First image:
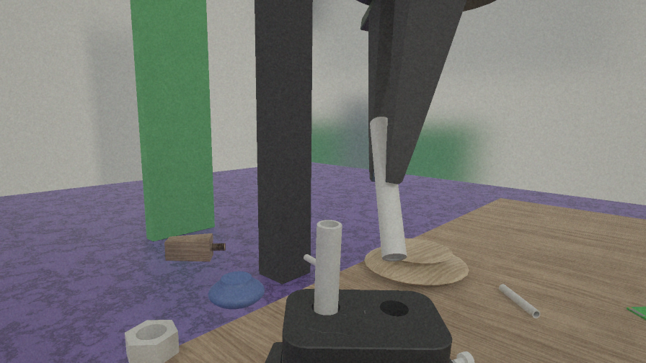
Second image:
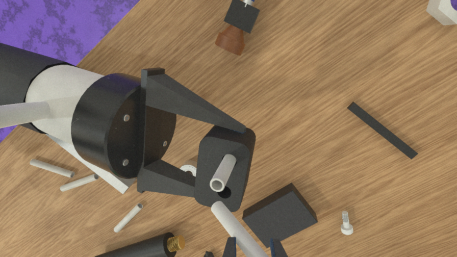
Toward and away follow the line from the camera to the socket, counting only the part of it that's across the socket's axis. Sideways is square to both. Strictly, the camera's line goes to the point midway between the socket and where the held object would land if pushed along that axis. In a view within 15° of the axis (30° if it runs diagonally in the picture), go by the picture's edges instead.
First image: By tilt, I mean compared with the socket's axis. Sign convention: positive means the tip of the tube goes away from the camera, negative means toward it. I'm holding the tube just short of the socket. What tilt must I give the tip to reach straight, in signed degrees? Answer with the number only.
42

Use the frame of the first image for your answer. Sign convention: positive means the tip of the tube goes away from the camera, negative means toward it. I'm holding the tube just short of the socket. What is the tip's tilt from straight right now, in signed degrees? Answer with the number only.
-42

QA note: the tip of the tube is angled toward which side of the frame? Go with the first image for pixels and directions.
Right

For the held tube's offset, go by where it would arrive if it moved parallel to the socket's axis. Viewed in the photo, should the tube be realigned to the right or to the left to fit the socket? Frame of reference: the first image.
Right

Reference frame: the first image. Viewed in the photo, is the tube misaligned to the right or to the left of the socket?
Left
